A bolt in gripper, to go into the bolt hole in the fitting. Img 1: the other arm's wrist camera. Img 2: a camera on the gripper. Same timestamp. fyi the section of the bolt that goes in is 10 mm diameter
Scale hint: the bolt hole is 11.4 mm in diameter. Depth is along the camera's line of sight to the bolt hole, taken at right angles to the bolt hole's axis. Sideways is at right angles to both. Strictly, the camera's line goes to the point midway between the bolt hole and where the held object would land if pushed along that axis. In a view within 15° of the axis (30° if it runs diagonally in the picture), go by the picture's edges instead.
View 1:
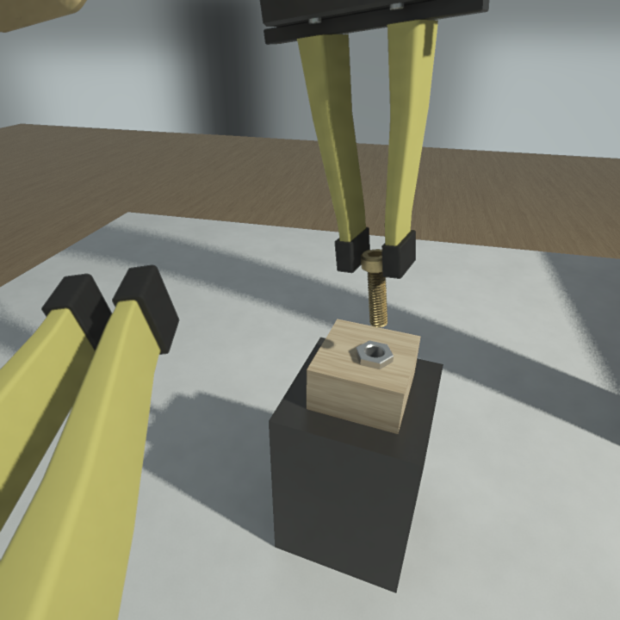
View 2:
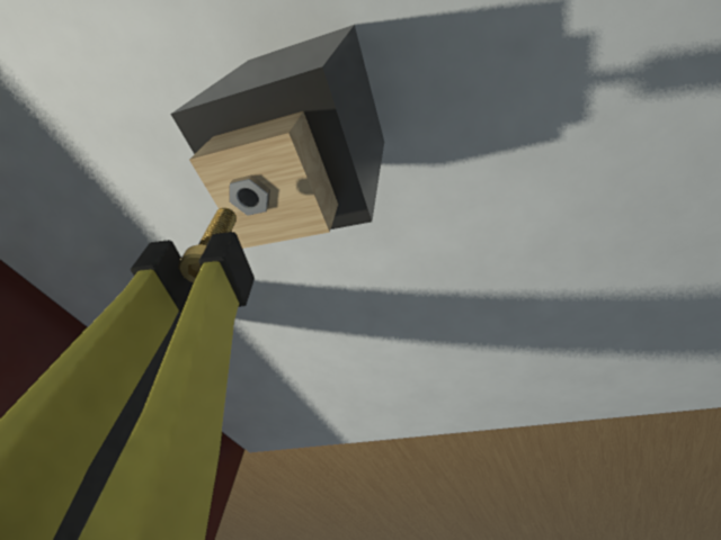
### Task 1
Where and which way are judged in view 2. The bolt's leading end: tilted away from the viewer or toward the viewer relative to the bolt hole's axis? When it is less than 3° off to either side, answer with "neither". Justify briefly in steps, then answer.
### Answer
Leading end at x=226, y=216
30 mm back along its center line: x=207, y=253
If it were straight, that would be at x=199, y=255
The difference has a component of 5.3 px toward the viewer
At about 1.68 px/mm, that's 5.3 / 1.68 = 3.2 mm
Its back end leans asin(3.2 / 30) = 6° that way, so its leading end points away from the viewer
=> Away
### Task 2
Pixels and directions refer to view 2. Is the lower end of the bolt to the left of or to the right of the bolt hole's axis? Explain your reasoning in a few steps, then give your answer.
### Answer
Leading end at x=226, y=216, bolt hole at x=248, y=198
Gap along the axis ≈ 22.1 mm
Pushed straight in, it lands at x=242, y=192
Its miss has a component of 7.6 px to the left
Scale that way ≈ 2.06 px/mm
Offset = 7.6 / 2.06 = 3.7 mm
=> Left
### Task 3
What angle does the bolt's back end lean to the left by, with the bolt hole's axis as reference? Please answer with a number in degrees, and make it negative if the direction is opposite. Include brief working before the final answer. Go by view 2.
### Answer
Leading end at x=226, y=216
30 mm back along its center line: x=207, y=253
If it were straight, that would be at x=199, y=255
The difference has a component of 6.0 px to the right
At about 2.61 px/mm, that's 6.0 / 2.61 = 2.3 mm
Its back end leans asin(2.3 / 30) = 4° that way, so its leading end points to the left
=> -4
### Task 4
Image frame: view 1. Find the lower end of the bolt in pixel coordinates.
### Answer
x=378, y=323
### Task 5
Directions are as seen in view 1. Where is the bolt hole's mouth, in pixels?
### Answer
x=374, y=351
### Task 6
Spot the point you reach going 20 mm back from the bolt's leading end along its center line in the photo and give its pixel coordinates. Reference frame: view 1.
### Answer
x=377, y=291
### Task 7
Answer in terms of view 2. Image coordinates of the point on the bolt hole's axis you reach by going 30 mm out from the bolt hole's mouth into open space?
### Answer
x=226, y=231
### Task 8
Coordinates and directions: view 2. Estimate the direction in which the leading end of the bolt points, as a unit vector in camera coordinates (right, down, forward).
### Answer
[-0.02, -0.63, 0.78]
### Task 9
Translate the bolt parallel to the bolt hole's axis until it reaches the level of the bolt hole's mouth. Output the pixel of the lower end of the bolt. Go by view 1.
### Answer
x=375, y=355
